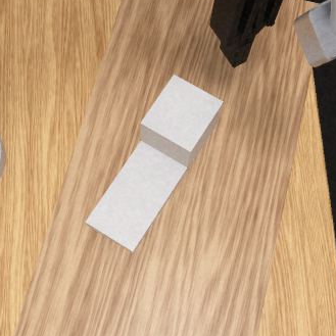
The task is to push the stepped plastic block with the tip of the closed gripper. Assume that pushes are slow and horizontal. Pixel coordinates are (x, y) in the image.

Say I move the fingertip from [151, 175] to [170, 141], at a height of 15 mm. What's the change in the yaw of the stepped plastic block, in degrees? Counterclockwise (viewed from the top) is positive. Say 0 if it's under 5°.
0
